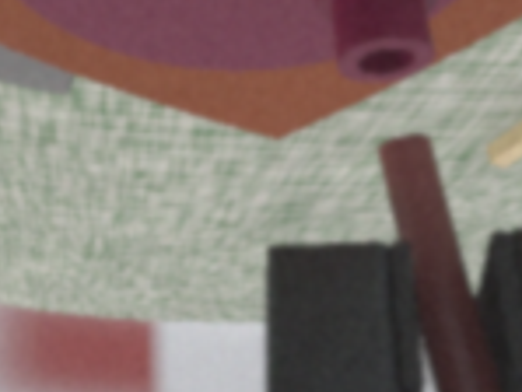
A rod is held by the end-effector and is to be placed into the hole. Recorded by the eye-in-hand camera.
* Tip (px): (404, 144)
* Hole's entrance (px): (386, 61)
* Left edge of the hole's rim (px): (357, 65)
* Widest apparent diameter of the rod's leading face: 55 px
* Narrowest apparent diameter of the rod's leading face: 20 px
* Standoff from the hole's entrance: 10.7 mm
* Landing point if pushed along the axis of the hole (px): (392, 73)
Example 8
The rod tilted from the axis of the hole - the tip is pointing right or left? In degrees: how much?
Left, 4 degrees
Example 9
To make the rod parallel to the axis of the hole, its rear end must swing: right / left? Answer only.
Left
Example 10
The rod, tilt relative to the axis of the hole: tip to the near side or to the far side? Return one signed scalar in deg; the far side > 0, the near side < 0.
+2
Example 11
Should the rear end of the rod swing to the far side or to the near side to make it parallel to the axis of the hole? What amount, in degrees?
Far side, 2 degrees
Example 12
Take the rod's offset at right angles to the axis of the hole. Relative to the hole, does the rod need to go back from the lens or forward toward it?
Forward toward the lens, 4.0 mm.
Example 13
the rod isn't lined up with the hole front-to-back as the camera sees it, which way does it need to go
forward, toward the camera
